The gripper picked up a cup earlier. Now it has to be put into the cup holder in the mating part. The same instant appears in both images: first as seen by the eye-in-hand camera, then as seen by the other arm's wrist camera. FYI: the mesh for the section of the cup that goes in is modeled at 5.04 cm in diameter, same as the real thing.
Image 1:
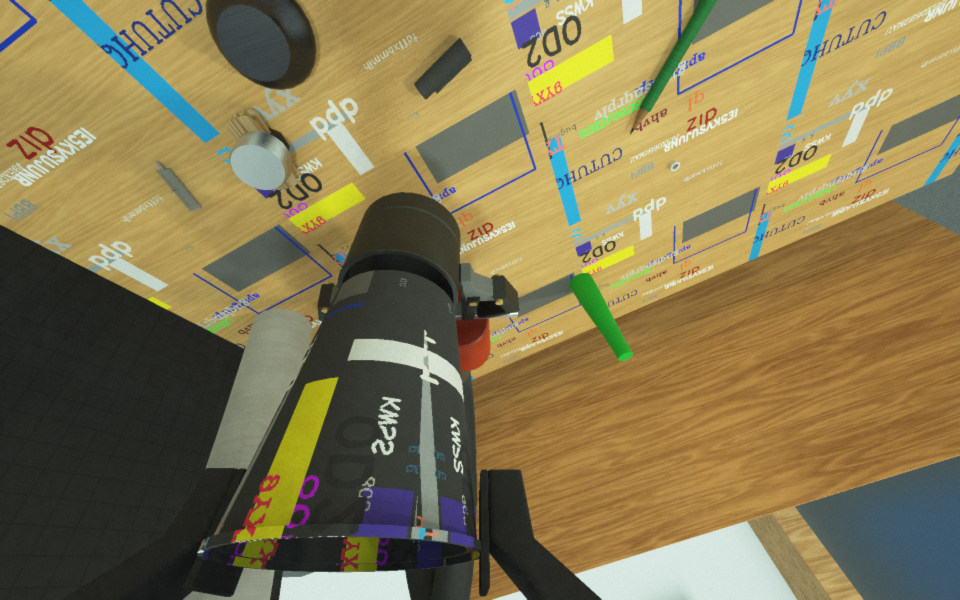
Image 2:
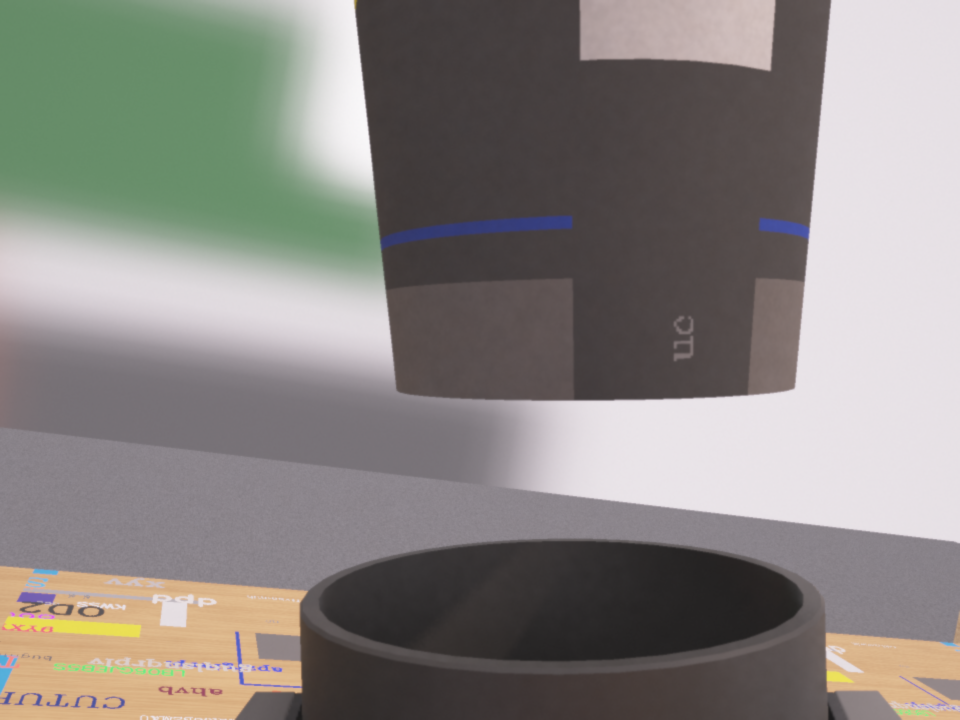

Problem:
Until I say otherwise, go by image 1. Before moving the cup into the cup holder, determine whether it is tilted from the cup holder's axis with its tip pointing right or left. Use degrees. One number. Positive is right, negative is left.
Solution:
-1.3
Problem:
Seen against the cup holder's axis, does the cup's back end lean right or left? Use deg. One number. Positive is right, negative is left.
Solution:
1.3
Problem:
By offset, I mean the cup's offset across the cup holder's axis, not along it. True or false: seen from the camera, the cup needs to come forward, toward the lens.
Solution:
False
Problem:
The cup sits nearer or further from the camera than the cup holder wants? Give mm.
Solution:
Nearer, 13.9 mm.
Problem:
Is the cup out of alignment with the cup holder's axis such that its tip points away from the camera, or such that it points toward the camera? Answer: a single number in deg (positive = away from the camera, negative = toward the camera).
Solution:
-1.0
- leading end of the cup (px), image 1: (396, 313)
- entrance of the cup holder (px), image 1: (398, 297)
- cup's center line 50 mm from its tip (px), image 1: (375, 428)
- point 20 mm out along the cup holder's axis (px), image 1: (392, 327)
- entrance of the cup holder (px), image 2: (556, 586)
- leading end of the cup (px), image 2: (591, 386)
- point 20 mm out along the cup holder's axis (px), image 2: (551, 415)
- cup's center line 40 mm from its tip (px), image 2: (587, 76)
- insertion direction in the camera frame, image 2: [0.03, 1.00, 0.00]
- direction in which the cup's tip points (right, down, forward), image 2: [0.01, 1.00, 0.03]
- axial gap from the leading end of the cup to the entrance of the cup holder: 22.8 mm
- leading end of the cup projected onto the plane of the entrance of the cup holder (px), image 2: (596, 562)
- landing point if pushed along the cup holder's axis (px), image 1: (403, 277)
